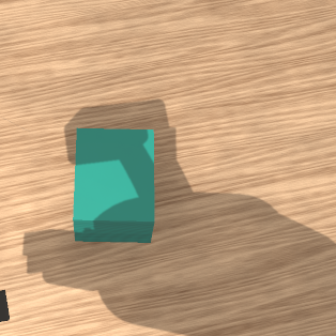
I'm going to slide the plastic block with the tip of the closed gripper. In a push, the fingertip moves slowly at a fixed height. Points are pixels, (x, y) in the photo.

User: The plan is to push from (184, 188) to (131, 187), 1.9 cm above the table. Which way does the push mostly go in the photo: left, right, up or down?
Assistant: left

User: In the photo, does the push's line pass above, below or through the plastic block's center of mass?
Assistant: Through it

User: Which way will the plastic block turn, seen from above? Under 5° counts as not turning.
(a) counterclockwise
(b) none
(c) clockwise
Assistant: b
